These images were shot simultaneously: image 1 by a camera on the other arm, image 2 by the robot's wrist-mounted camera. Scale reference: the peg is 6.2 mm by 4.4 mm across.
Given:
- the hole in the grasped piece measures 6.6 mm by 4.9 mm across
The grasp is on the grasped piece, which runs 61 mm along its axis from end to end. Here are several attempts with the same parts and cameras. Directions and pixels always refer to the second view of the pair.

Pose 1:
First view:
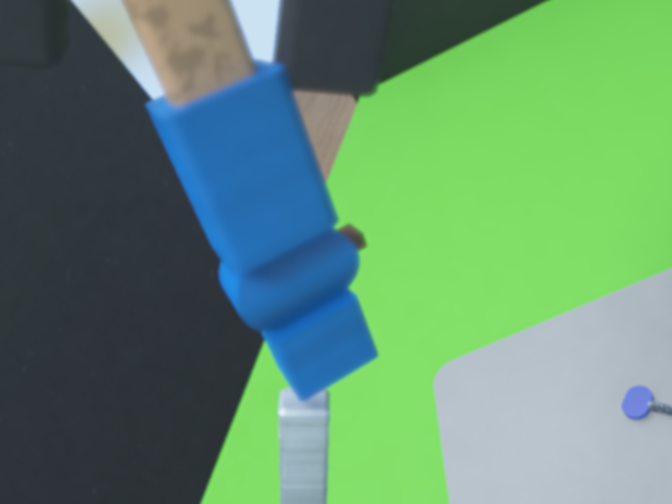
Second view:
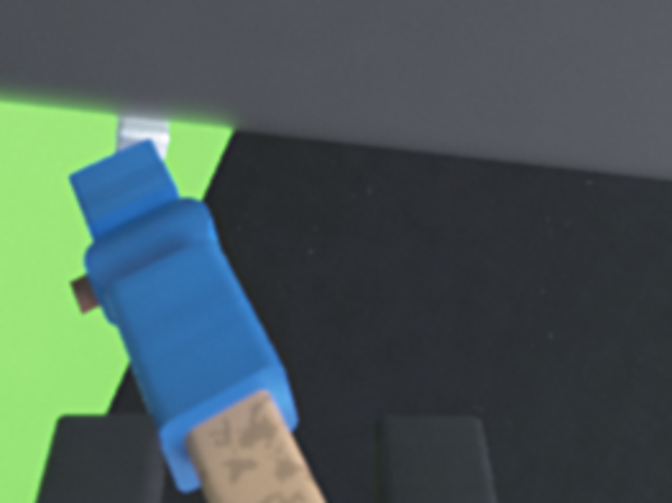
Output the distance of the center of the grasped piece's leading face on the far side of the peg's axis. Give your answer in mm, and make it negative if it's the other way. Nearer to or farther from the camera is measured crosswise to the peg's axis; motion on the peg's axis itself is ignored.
-0.3

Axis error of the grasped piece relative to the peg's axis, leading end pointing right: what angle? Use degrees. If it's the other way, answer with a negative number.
-19

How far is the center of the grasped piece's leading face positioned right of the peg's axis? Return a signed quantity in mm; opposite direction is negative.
-2.6
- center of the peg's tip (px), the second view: x=141, y=150

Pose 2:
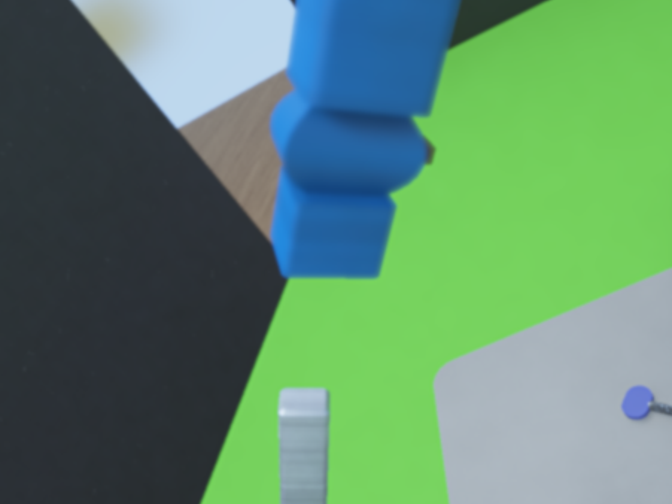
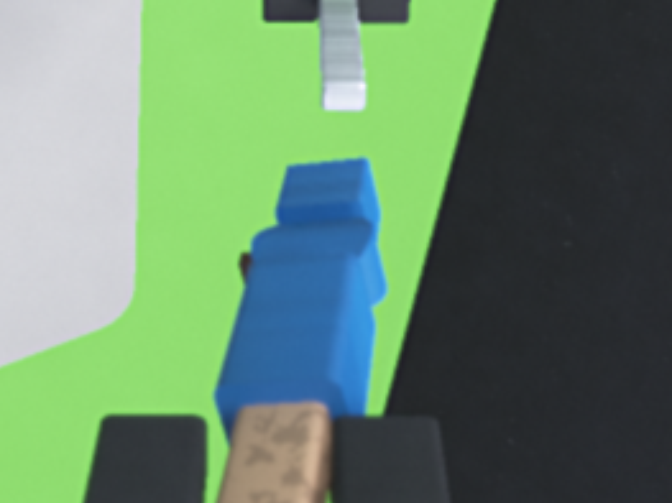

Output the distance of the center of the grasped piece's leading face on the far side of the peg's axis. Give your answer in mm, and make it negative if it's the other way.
-0.3

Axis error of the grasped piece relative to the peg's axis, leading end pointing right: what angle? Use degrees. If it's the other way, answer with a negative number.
9

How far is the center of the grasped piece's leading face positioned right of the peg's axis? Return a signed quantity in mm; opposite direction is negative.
-1.9
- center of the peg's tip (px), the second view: x=343, y=98

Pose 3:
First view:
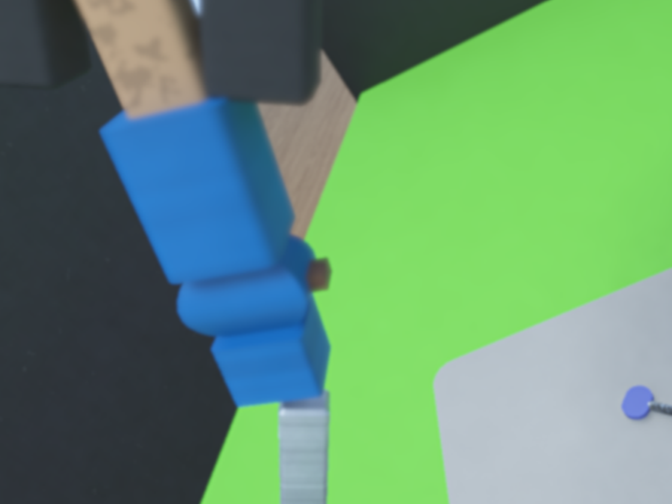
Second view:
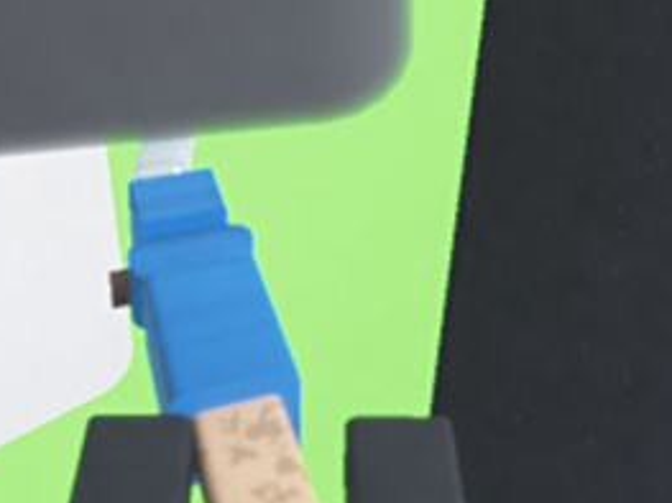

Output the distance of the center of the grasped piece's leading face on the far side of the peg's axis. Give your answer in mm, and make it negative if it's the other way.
-1.3

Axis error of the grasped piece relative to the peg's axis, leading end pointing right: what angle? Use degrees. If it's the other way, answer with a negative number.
-16

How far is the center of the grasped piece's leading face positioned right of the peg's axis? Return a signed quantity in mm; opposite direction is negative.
1.9
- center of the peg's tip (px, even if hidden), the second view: x=158, y=187

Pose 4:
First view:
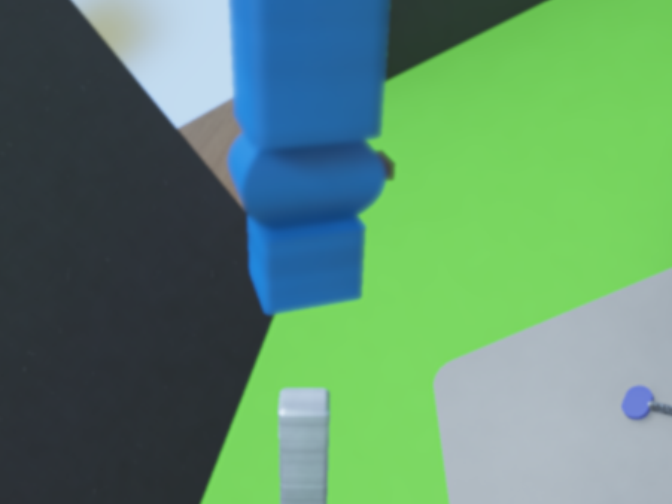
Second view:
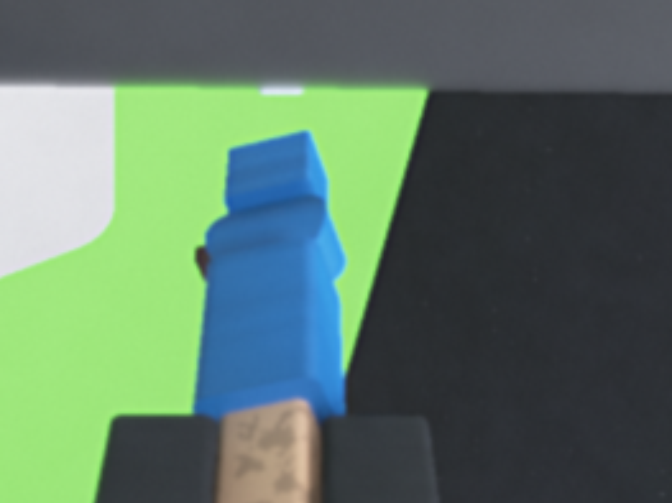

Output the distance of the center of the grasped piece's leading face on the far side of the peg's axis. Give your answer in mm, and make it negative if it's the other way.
-1.2

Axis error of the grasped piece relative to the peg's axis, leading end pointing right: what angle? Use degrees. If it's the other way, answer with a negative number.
0

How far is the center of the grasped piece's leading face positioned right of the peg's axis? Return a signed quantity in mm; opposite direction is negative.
0.0
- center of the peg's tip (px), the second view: x=280, y=83

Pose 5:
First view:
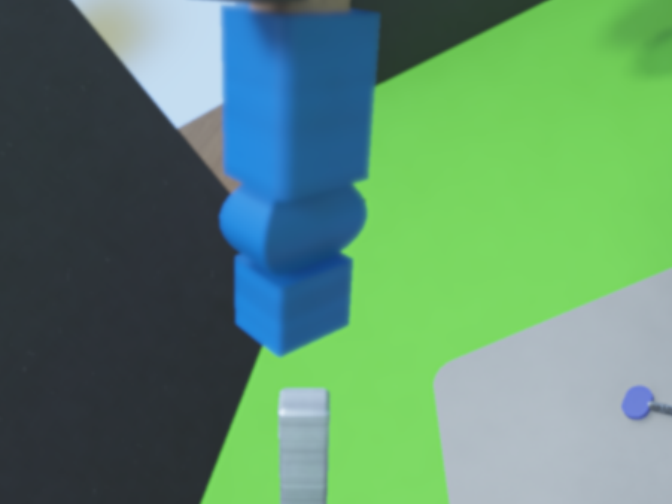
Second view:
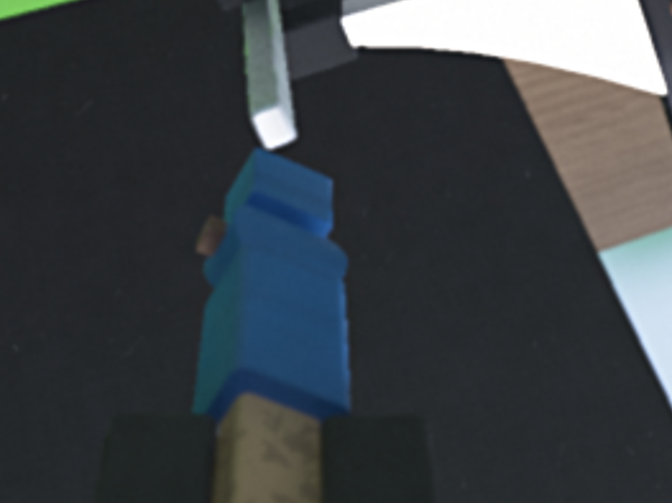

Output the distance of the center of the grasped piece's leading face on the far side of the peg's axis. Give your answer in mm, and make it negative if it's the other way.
1.5

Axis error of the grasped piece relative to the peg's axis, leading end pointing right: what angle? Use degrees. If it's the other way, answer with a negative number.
5
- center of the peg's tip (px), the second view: x=272, y=127

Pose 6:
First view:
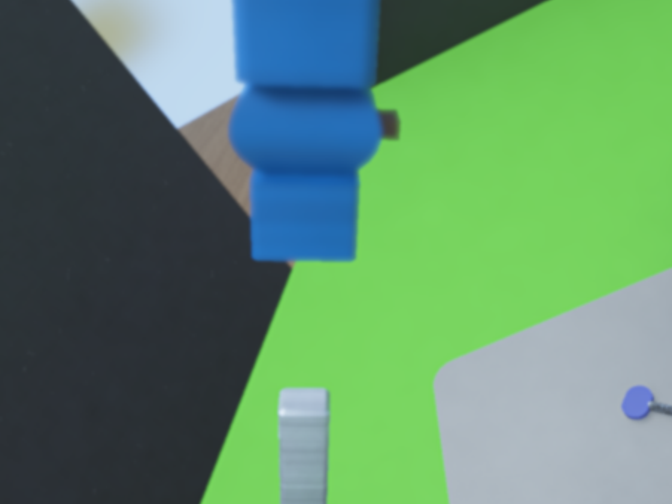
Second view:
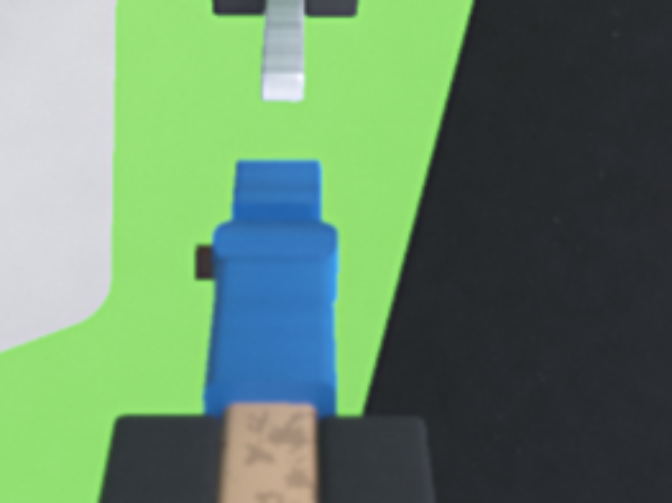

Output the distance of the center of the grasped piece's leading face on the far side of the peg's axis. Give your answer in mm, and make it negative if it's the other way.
0.0

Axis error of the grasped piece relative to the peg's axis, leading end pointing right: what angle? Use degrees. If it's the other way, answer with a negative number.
0

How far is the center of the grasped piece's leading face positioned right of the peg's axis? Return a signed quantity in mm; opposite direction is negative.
0.0
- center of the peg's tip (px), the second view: x=281, y=89
